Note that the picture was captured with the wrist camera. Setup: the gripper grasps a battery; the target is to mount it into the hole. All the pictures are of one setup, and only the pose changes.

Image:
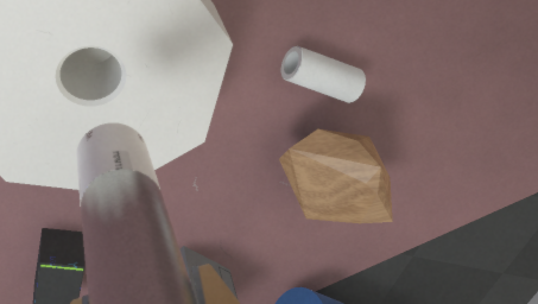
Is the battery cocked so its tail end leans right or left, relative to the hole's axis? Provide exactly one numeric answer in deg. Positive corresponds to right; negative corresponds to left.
+3
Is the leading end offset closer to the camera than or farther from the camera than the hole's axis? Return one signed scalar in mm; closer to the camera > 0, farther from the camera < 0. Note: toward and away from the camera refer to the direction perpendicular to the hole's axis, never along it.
+1.7
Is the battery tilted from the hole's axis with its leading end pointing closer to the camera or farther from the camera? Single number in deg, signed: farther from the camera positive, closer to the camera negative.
+10
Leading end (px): [111, 154]
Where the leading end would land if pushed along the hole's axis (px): [104, 71]

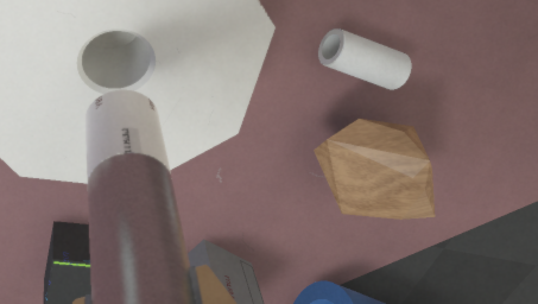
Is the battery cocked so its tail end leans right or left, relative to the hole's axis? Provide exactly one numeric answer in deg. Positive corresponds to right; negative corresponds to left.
0
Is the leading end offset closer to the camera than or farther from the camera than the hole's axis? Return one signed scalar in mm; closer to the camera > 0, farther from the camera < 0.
+0.1
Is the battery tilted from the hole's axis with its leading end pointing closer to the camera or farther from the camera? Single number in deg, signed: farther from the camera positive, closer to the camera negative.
0
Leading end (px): [121, 118]
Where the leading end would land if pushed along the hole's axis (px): [114, 62]

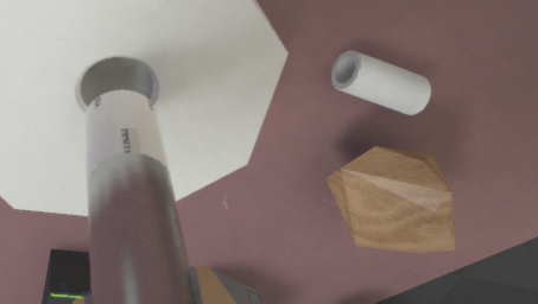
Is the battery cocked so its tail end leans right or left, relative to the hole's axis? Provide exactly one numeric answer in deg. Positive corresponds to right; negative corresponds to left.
0
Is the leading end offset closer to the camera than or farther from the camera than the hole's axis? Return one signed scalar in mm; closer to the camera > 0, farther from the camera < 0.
0.0
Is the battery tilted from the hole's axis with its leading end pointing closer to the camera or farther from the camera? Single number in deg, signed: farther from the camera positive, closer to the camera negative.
0
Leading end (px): [120, 119]
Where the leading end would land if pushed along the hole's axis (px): [117, 91]

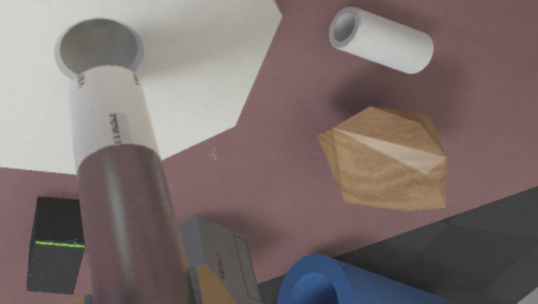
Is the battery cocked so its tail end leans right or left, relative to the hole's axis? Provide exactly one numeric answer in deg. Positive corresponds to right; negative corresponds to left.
+5
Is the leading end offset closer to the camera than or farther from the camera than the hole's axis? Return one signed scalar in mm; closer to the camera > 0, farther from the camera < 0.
-3.1
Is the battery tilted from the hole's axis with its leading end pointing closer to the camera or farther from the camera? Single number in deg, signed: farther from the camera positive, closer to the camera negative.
-4
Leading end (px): [104, 91]
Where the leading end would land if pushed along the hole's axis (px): [102, 62]
